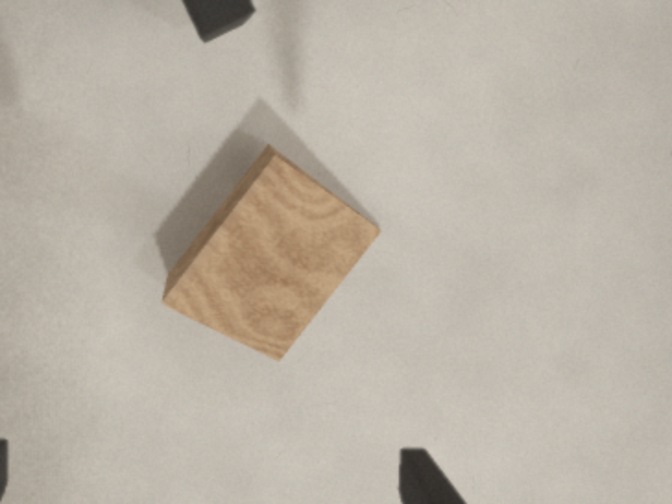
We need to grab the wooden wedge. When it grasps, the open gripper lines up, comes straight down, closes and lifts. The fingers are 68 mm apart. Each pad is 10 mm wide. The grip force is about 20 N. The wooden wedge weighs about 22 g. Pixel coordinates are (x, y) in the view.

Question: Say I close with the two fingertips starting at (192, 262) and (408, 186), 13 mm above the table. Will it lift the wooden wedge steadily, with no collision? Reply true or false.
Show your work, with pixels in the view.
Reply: Way in: a finger hits the wooden wedge at (182, 286).
Answer: false
